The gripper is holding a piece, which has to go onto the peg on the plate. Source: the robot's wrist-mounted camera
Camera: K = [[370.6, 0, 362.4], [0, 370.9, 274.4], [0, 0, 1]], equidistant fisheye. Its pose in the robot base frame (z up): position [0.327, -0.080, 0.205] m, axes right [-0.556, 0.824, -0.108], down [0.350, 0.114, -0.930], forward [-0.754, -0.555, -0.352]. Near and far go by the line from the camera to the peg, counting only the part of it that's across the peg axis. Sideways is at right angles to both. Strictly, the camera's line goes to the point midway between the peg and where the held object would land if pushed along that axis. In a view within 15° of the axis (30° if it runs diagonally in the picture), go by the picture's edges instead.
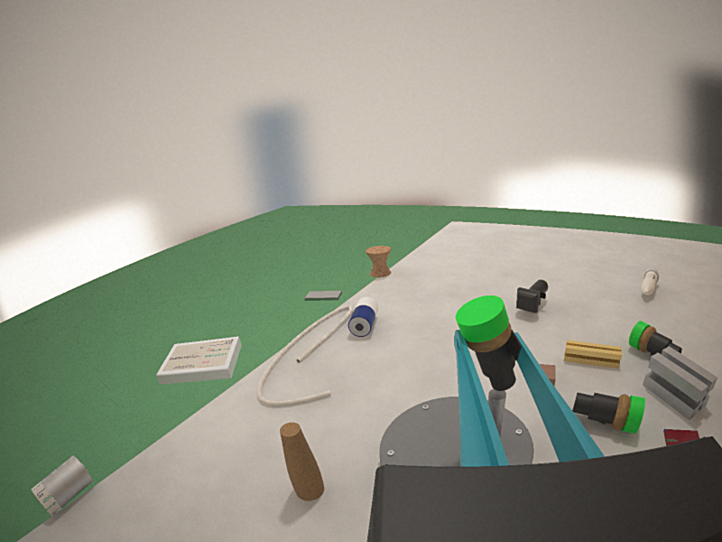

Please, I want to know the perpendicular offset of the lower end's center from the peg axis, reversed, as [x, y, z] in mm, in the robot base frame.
[3.9, -2.3, 0.0]

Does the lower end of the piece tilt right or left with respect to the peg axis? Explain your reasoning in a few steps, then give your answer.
Lower end at [503, 382]
50 mm back along its center line: [481, 317]
If it were straight, that would be at [510, 309]
The difference has a component of 27.7 px left
At about 1.8 px/mm, that's 27.7 / 1.8 = 15.4 mm
Its tail end leans asin(15.4 / 50) = 18° that way, so its lower end points right
=> Right

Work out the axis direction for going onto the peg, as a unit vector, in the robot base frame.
[0.00, 0.00, -1.00]

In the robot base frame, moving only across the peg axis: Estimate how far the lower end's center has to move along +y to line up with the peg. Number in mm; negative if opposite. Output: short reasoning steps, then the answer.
Move right ≈ -3.1 mm, along [-0.21, 0.98, 0.00]
Move to the far side ≈ -3.4 mm, along [-0.98, -0.21, 0.00]
y: -3.1 × 0.98 + -3.4 × -0.21 = -2.3 mm
=> -2.3

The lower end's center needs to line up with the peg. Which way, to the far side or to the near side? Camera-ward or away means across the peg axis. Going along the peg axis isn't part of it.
Near side

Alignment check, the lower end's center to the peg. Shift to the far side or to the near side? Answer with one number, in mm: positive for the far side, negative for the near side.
-3.4

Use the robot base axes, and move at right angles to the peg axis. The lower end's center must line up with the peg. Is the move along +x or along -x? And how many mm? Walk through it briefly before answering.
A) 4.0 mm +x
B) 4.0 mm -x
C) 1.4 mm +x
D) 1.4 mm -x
Move right ≈ -3.1 mm, along [-0.21, 0.98, 0.00]
Move to the far side ≈ -3.4 mm, along [-0.98, -0.21, 0.00]
x: -3.1 × -0.21 + -3.4 × -0.98 = 4.0 mm
=> A

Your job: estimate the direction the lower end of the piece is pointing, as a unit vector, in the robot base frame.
[-0.18, 0.28, -0.94]

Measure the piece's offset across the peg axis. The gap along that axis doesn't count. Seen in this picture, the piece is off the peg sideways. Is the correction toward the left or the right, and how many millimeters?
Toward the left, 3.1 mm

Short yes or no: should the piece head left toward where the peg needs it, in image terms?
Yes

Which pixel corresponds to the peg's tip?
[497, 393]

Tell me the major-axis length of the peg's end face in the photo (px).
18

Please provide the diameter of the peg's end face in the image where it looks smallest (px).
11

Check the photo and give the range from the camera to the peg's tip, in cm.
23.6 cm

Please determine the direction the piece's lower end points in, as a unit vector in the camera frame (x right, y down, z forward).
[0.43, 0.85, 0.31]

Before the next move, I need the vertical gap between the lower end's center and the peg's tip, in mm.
7.0

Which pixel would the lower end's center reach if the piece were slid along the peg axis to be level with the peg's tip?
[502, 390]
